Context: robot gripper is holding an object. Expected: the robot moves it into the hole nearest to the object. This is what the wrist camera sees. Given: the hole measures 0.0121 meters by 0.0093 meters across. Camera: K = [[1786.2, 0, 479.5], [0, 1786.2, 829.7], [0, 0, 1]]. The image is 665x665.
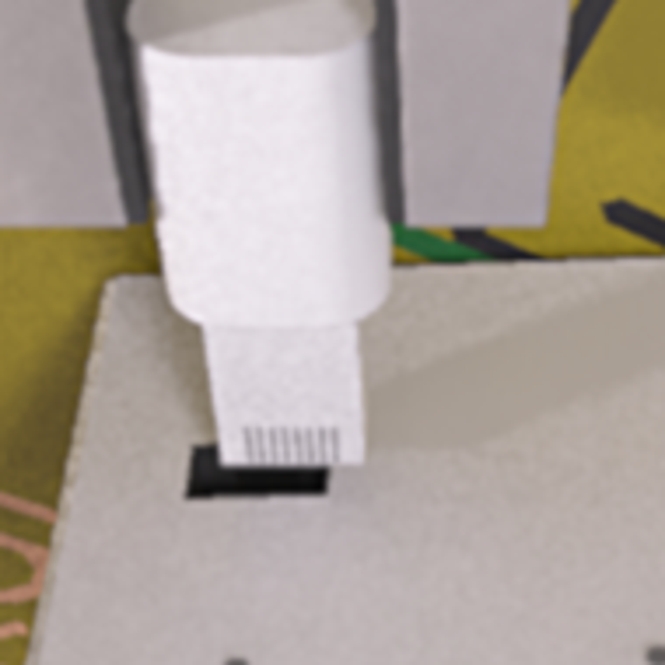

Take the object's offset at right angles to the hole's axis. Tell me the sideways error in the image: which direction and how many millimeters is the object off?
Right, 3.5 mm
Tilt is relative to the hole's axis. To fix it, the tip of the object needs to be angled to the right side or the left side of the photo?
It needs to be angled to the right side.
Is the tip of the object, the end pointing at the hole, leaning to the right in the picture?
No
